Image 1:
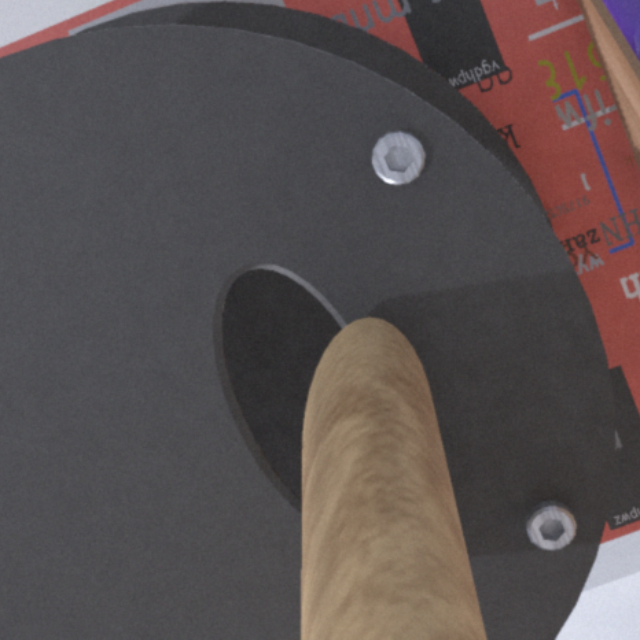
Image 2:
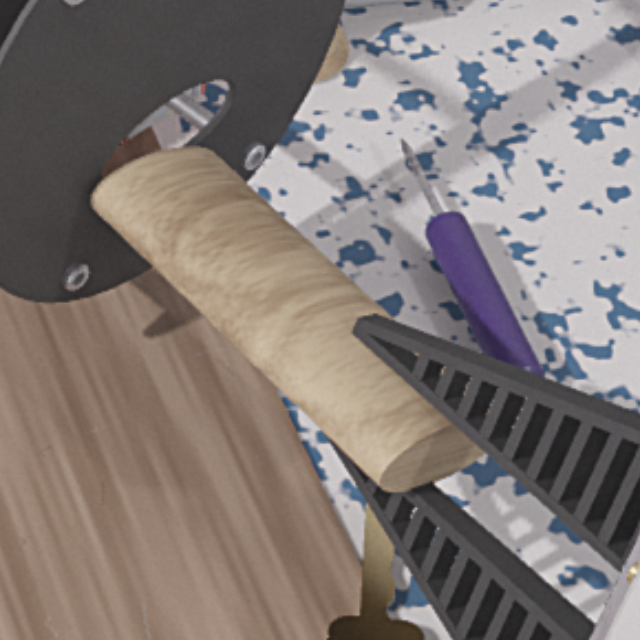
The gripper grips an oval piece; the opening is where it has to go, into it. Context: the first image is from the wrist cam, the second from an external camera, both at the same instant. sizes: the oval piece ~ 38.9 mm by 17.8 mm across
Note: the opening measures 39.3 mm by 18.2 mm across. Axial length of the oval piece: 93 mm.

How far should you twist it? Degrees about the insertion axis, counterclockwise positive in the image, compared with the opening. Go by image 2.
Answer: +22.1
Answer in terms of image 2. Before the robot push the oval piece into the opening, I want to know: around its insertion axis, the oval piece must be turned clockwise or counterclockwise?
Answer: Counterclockwise
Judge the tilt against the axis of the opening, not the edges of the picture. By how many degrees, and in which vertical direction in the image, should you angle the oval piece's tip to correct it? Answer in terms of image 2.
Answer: 5.6° down
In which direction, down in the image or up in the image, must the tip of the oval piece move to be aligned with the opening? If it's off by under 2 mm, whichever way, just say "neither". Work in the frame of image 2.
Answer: up
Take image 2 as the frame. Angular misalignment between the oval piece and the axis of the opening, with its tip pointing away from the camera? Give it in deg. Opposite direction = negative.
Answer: +0.5
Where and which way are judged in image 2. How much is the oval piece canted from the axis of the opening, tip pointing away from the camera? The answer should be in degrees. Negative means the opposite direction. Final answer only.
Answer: +0.5
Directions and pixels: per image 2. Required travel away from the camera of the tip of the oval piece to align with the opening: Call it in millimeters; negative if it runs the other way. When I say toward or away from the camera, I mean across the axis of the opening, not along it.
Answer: +0.1
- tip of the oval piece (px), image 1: [370, 454]
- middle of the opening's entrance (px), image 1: [306, 402]
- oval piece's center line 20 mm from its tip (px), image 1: [378, 537]
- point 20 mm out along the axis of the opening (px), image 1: [293, 468]
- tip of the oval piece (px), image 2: [155, 181]
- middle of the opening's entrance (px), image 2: [169, 133]
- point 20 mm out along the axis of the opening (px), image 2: [234, 181]
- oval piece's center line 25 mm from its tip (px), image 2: [228, 250]
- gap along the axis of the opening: 4.3 mm
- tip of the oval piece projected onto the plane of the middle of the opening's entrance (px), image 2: [141, 170]
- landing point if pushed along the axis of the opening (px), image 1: [370, 440]
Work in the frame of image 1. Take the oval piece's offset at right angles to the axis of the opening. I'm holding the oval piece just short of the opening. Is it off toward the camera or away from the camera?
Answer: It's off away from the camera.
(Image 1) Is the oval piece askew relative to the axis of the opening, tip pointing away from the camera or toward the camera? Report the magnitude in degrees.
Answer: toward, 2.8°
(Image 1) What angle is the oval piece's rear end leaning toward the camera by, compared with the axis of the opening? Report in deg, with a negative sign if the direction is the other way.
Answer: -2.8
